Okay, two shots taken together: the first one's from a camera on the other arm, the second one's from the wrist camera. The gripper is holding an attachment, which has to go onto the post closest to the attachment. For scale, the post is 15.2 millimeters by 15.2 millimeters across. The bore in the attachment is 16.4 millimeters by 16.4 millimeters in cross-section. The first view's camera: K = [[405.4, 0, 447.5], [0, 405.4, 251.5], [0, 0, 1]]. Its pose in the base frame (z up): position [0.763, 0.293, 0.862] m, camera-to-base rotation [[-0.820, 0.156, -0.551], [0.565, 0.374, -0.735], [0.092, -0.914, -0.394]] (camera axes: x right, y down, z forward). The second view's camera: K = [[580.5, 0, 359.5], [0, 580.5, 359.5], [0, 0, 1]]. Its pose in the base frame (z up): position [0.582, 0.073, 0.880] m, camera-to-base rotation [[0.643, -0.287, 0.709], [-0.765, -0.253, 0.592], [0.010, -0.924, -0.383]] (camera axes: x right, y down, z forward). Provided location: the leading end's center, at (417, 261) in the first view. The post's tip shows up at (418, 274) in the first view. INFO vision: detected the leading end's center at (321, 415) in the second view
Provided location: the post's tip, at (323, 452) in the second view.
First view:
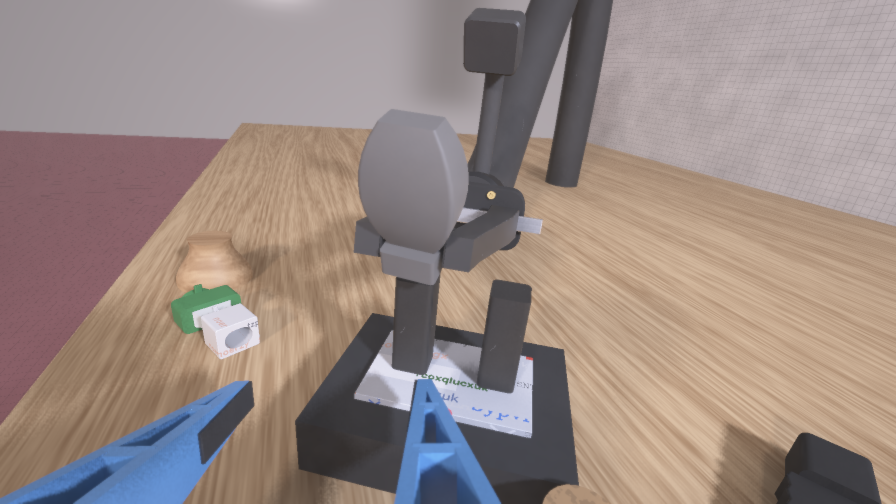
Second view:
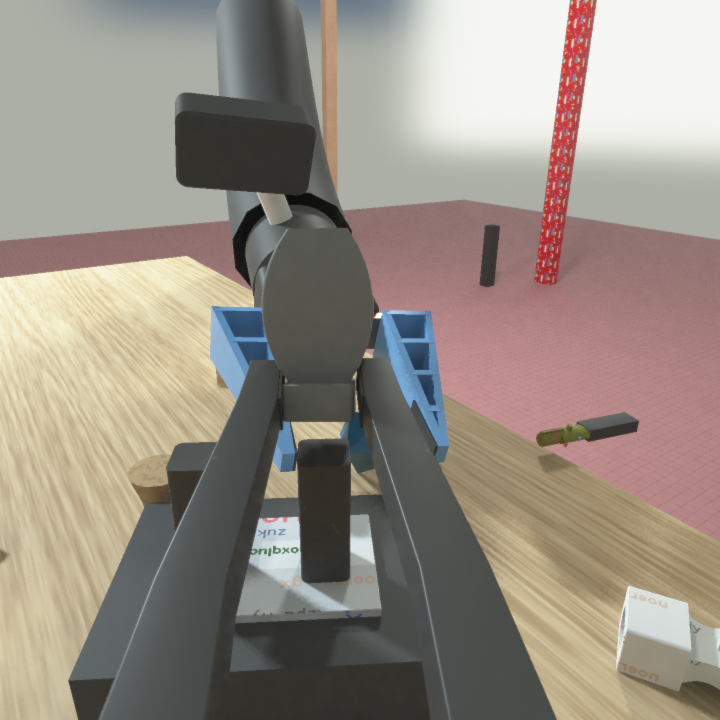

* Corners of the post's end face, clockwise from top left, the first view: (405, 263), (441, 269), (433, 286), (394, 279)
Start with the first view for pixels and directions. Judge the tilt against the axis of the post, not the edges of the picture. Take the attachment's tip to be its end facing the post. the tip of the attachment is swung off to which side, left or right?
right
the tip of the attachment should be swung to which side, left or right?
left
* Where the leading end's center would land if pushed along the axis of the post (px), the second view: (321, 440)
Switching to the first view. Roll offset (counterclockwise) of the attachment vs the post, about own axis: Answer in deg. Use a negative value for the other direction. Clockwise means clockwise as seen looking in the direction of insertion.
-6
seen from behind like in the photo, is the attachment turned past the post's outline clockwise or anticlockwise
clockwise
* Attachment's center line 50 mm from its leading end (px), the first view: (412, 132)
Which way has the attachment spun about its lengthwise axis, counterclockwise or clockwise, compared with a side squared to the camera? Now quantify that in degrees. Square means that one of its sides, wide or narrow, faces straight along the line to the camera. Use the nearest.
Clockwise, 23°
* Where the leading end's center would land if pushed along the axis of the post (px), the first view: (415, 282)
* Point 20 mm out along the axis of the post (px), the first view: (422, 226)
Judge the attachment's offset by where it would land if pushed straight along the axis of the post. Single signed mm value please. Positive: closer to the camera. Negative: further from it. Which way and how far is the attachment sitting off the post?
6.4
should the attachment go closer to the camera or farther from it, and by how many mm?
farther from the camera, 6.4 mm
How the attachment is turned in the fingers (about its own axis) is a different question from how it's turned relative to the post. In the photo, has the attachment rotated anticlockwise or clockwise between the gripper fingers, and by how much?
It has rotated 6° clockwise between the fingers.
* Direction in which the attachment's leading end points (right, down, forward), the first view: [-0.02, 0.76, 0.65]
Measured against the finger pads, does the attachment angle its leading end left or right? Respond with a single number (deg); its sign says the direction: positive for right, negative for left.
0
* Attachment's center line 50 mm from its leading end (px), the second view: (318, 244)
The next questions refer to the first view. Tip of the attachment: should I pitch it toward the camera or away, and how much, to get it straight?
Toward, 17°
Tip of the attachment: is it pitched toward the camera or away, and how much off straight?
Away, 17°
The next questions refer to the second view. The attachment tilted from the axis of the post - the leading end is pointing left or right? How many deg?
0°
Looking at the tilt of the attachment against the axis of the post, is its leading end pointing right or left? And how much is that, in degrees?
0°
